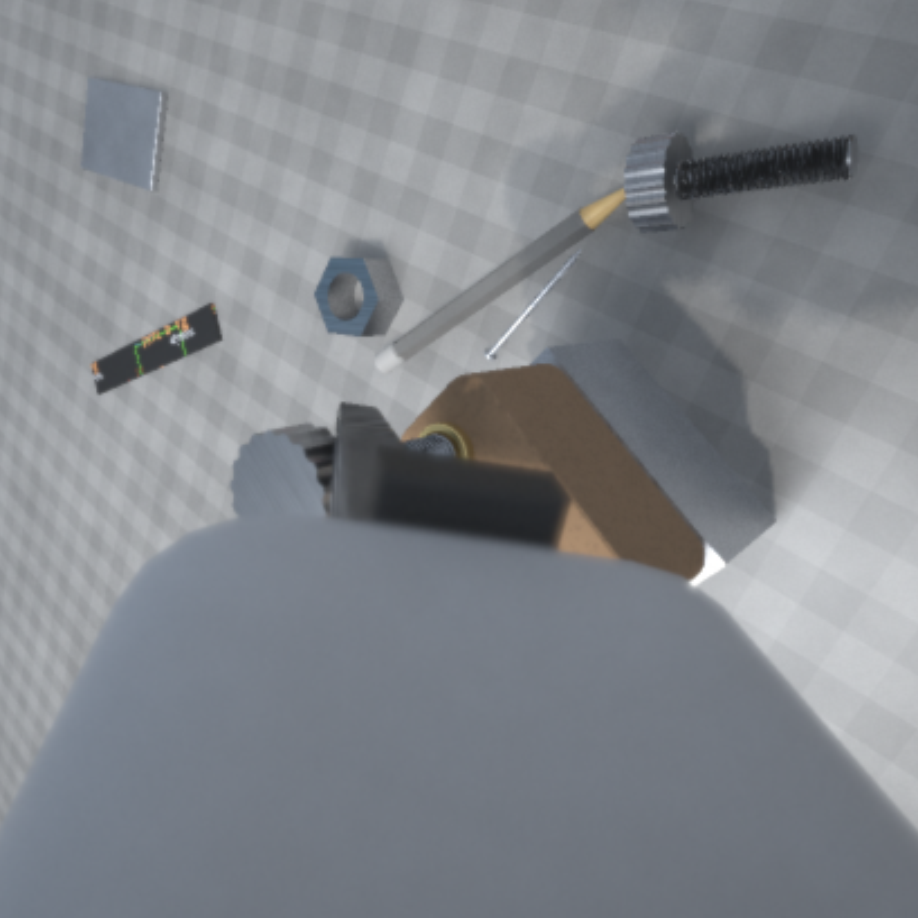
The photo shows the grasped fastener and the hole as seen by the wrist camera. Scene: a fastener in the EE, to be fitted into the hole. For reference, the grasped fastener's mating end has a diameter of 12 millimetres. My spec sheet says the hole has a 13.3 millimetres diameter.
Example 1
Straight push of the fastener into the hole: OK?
Yes. It's lined up and straight, so guide it straight in.
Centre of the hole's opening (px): x=439, y=455
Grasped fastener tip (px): x=438, y=456
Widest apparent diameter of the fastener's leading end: 44 px
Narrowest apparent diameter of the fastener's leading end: 35 px
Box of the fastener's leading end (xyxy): [420, 434, 456, 477]
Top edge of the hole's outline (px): x=433, y=431
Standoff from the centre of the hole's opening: 1.2 mm
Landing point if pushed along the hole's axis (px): x=440, y=455
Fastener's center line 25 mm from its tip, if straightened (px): x=376, y=472
